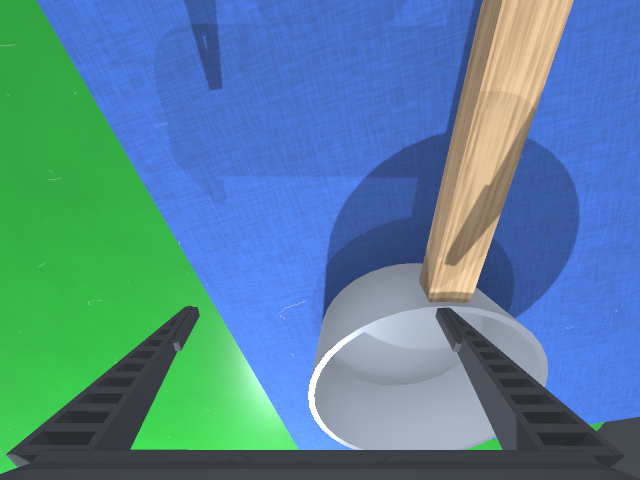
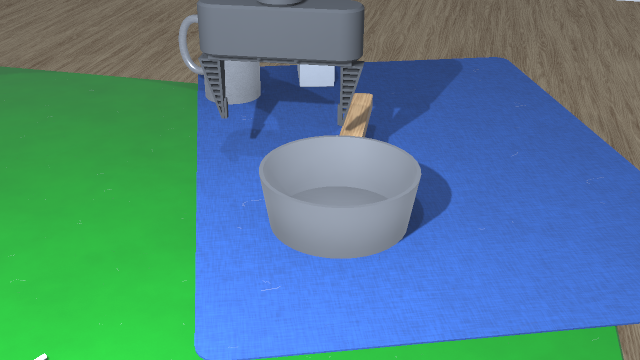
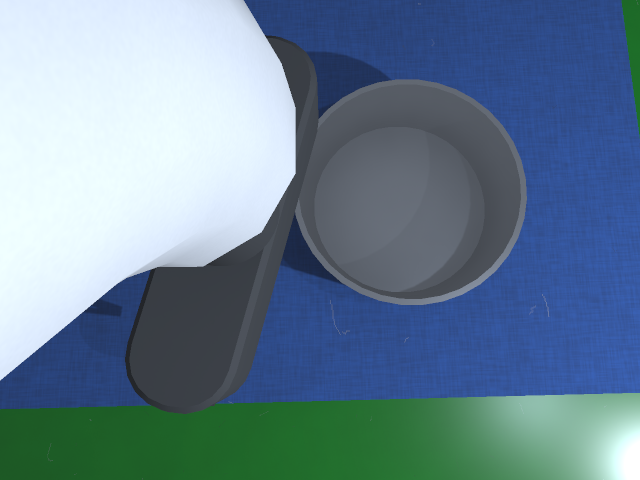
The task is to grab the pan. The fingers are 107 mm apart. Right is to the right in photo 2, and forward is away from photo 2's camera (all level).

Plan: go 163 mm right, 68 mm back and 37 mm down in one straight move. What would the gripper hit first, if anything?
The pan
